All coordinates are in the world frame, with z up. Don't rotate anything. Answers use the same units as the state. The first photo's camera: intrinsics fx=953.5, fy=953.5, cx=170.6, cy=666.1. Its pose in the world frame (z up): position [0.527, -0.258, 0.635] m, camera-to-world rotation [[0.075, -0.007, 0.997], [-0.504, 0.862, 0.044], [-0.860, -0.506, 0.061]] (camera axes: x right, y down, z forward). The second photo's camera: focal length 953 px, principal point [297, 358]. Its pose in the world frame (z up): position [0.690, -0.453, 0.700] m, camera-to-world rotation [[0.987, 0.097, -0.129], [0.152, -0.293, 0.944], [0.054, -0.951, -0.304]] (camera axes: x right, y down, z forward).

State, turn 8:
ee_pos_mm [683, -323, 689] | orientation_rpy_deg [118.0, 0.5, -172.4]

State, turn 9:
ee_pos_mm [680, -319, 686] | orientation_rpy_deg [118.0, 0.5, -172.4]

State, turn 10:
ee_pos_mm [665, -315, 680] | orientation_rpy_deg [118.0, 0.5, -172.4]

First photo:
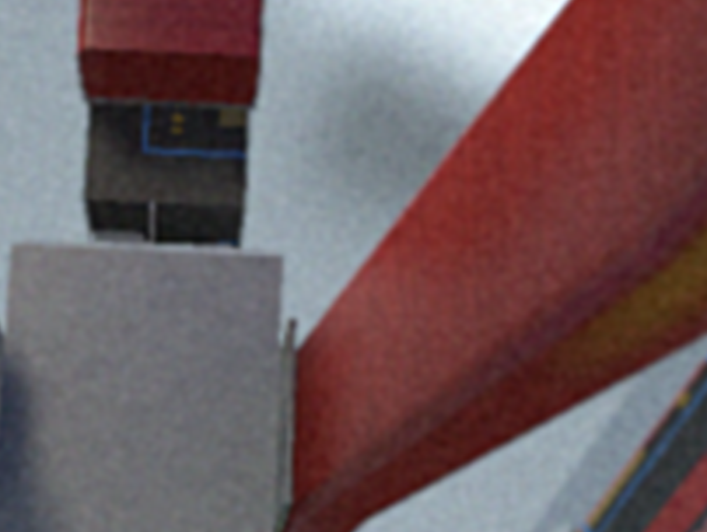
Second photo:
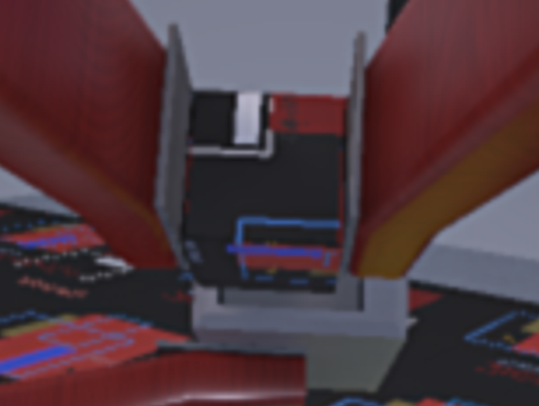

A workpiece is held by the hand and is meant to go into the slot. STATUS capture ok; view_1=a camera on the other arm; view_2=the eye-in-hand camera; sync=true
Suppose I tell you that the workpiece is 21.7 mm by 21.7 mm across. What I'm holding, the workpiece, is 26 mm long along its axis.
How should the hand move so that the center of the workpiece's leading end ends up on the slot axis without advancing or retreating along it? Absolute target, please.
[669, -315, 680]
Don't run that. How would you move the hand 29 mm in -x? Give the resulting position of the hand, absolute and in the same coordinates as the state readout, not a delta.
[636, -315, 680]
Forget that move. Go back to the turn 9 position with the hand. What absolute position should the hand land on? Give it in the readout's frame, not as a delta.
[680, -319, 686]
